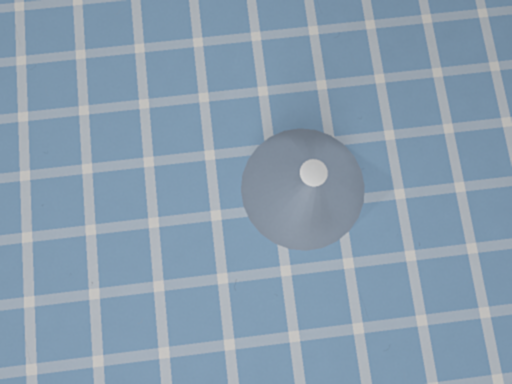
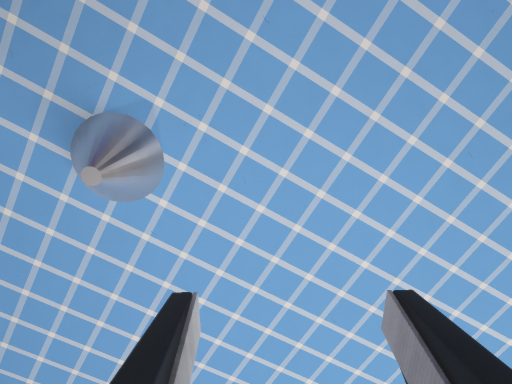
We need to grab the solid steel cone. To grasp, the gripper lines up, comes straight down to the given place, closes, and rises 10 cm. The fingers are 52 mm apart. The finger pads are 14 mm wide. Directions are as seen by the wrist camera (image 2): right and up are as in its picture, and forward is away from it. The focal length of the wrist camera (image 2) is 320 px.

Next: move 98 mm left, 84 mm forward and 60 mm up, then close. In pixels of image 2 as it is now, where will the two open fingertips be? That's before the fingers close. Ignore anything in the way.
(47, 143) and (142, 142)

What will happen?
It slips out as the fingers close.
